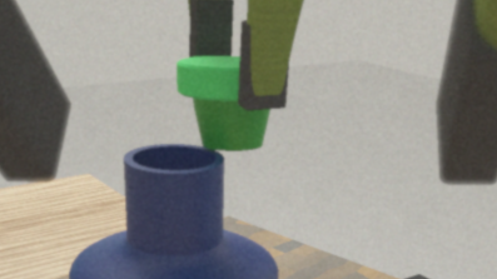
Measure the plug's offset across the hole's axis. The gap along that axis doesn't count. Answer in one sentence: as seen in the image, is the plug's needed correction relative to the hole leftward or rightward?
Its needed correction is leftward.
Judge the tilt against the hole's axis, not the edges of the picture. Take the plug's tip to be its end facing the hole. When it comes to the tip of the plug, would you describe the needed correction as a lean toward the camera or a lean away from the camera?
Away
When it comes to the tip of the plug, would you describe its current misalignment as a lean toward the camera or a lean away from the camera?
Toward
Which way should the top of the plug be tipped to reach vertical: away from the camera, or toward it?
toward
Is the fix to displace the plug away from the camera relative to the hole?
No
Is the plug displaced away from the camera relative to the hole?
Yes
